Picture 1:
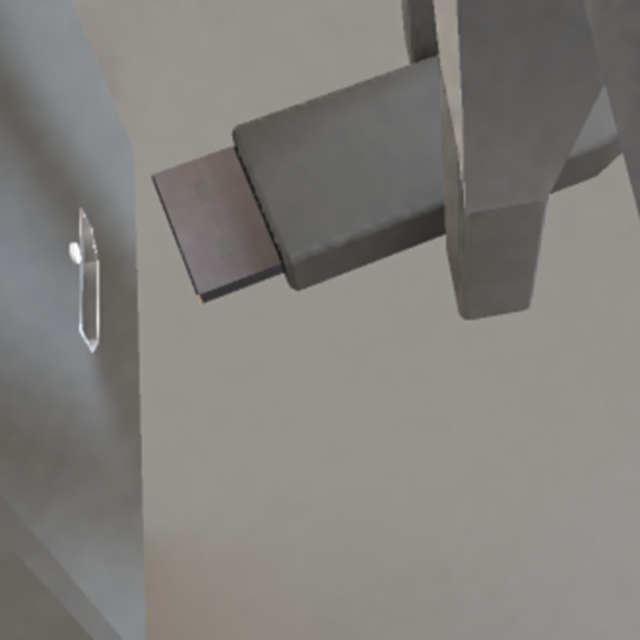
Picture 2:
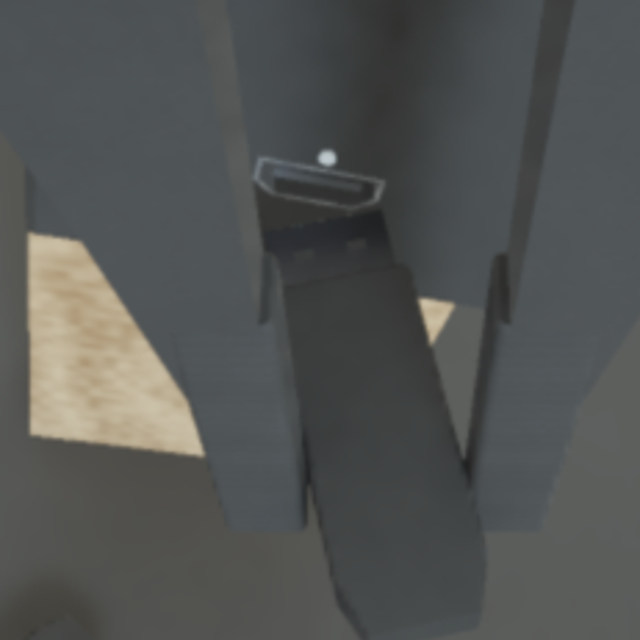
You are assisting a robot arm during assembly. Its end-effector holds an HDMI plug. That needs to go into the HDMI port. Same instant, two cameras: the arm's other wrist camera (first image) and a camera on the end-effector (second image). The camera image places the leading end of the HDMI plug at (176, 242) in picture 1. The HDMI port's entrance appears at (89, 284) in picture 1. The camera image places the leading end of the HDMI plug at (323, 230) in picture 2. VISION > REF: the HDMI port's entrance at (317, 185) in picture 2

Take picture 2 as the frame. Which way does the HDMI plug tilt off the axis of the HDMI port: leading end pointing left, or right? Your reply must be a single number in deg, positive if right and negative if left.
-13
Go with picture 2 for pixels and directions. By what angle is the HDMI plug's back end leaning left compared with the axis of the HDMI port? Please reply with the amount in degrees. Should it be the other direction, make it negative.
-13
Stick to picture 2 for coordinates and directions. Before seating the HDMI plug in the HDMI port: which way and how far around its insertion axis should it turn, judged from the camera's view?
clockwise 16°
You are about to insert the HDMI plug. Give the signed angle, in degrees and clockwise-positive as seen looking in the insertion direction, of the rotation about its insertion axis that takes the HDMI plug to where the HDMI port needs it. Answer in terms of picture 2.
+16°
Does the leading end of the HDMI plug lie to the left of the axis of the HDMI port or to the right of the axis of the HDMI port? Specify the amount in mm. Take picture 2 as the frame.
0.8 mm right
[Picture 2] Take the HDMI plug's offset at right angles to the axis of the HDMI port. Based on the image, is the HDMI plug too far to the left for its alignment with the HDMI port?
No
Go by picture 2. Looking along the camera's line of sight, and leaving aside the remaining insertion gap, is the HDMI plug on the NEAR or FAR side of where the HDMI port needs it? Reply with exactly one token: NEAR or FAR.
NEAR
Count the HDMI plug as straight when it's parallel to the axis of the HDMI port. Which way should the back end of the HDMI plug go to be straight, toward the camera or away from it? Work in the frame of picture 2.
Toward the camera, by 3°.
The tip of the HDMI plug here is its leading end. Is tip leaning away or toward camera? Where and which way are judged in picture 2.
toward
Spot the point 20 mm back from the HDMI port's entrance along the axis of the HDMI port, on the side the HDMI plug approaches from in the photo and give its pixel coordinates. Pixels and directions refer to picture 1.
(281, 251)
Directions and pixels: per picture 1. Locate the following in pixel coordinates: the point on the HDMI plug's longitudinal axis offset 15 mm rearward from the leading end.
(316, 191)
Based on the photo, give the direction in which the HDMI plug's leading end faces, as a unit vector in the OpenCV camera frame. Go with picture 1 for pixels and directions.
[-0.91, 0.36, -0.20]
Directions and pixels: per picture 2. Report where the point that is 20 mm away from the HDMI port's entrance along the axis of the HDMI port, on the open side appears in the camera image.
(314, 323)
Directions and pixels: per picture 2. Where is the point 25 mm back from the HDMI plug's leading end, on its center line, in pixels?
(370, 419)
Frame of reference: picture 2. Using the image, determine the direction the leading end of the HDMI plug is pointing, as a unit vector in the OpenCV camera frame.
[-0.23, -0.93, 0.29]
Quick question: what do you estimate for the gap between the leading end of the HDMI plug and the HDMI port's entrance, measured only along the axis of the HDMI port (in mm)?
10.1
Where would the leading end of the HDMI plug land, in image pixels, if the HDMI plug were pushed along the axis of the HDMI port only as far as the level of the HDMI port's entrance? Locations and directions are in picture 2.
(324, 161)
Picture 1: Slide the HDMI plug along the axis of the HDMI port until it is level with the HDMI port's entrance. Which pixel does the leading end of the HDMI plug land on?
(76, 260)
